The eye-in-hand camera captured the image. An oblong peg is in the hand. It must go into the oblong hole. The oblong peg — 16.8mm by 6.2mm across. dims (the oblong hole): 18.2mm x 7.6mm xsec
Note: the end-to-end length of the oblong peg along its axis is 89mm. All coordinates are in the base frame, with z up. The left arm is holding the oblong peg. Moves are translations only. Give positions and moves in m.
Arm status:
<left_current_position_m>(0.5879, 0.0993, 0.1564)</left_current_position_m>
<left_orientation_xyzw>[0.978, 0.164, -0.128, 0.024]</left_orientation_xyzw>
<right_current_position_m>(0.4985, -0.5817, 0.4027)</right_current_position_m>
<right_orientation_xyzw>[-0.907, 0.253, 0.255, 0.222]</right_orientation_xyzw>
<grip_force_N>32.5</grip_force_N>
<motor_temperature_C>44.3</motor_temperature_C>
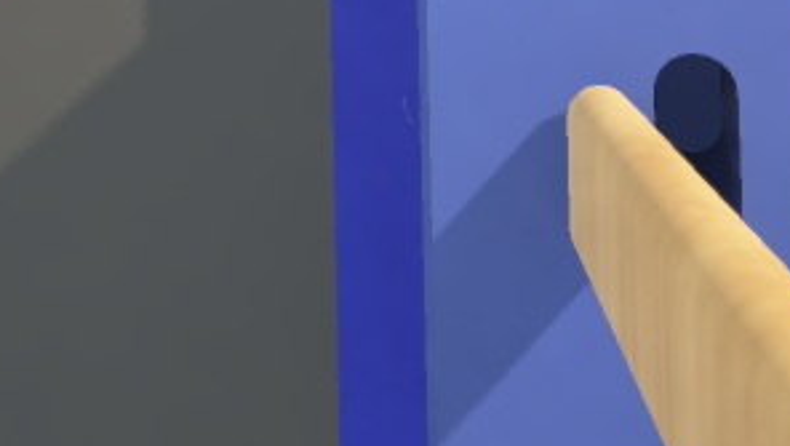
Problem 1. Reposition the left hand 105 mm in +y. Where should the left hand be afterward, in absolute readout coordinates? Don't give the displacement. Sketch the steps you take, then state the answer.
Now at (0.5879, 0.0993, 0.1564)
Move by (0.0000, 0.1050, 0.0000)
x: 0.5879 + 0.0000 = 0.5879
y: 0.0993 + 0.1050 = 0.2043
z: 0.1564 + 0.0000 = 0.1564
Answer: (0.5879, 0.2043, 0.1564)
